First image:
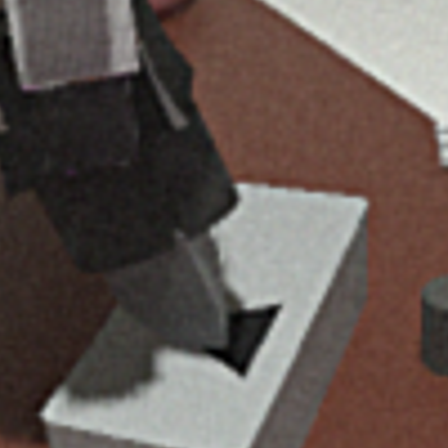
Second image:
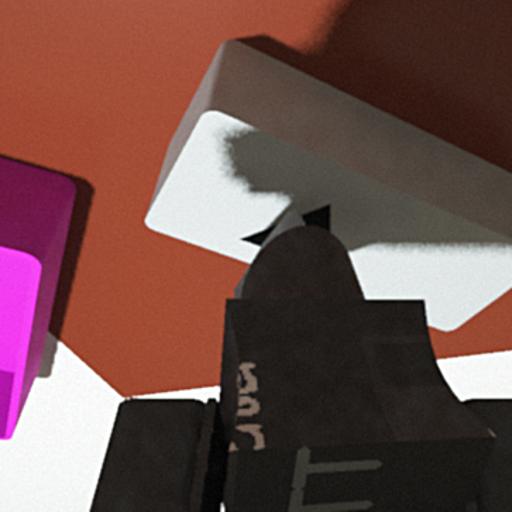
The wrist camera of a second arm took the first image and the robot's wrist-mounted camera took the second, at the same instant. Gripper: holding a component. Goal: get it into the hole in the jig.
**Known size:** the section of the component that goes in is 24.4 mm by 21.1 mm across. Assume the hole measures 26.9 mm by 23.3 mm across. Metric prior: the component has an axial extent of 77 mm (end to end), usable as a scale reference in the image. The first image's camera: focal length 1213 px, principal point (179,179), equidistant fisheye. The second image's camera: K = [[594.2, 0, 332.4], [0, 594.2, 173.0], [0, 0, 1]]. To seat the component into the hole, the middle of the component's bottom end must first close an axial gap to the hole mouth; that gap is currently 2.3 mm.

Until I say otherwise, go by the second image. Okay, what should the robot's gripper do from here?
Tilt the component's tail end 9° left and 19° to the far side, pivoting on its tip. Turn it 21° clockwise, as seen from its tail end. Shift the component 3.9 mm right and 3.9 mm to the far side. Then guide it straight in.
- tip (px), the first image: (212,338)
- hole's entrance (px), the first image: (230,334)
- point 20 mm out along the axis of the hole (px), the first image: (223,255)
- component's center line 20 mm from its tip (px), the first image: (171,259)
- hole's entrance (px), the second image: (300,239)
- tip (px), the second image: (284,235)
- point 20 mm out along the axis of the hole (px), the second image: (295,307)
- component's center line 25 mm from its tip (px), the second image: (297,297)
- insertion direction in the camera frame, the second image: [0.01, -0.69, 0.72]
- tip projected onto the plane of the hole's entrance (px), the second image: (285,228)
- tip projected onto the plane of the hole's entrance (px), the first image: (213,347)

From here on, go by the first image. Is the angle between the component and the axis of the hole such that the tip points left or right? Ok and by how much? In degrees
right, 19°

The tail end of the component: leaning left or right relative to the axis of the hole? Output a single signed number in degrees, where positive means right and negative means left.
-19
